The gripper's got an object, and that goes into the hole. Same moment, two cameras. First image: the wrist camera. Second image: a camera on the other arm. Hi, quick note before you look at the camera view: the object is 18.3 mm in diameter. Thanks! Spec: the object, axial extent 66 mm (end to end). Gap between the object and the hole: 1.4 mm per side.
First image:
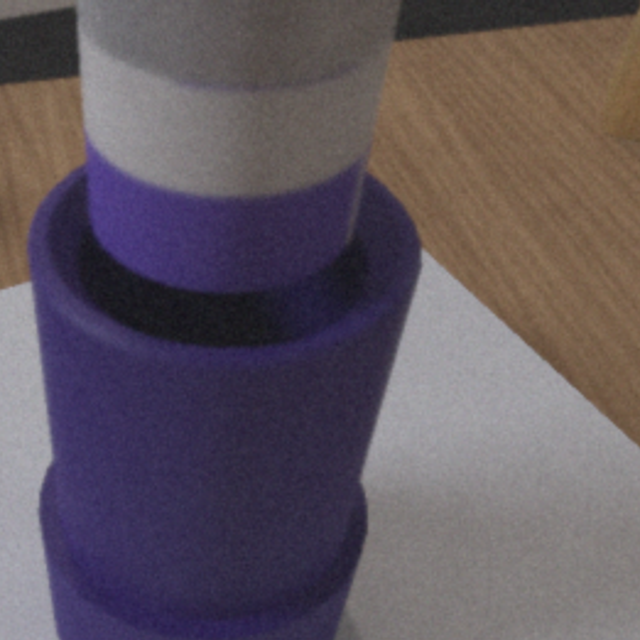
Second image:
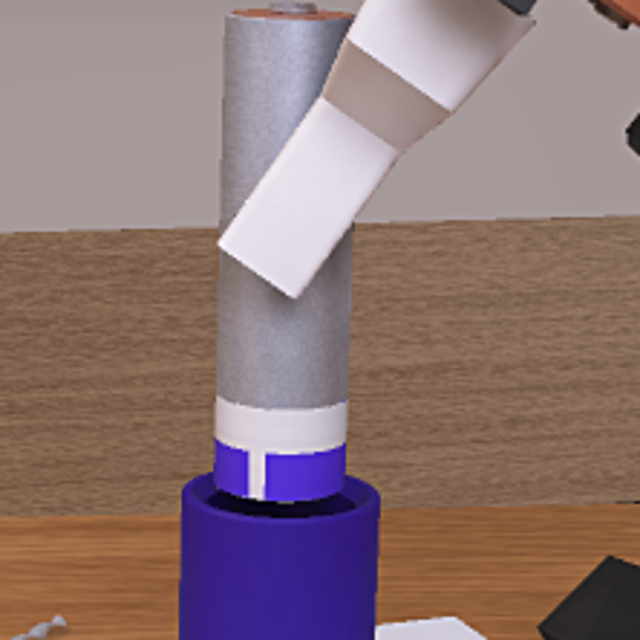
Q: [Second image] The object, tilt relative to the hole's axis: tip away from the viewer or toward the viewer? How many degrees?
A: 0°
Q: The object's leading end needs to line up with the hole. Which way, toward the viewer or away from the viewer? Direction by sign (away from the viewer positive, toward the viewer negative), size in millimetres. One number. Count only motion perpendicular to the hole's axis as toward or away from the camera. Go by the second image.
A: 0
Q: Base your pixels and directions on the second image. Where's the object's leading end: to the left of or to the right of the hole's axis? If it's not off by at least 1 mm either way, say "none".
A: none
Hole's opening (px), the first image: (223, 231)
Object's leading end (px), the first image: (221, 214)
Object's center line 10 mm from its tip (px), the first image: (232, 63)
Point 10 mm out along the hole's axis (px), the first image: (235, 84)
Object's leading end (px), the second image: (279, 484)
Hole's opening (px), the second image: (281, 491)
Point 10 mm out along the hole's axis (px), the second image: (283, 421)
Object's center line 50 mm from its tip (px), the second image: (289, 125)
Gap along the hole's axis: 1 mm
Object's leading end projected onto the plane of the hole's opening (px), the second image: (279, 491)
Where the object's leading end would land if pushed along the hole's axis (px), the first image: (220, 228)
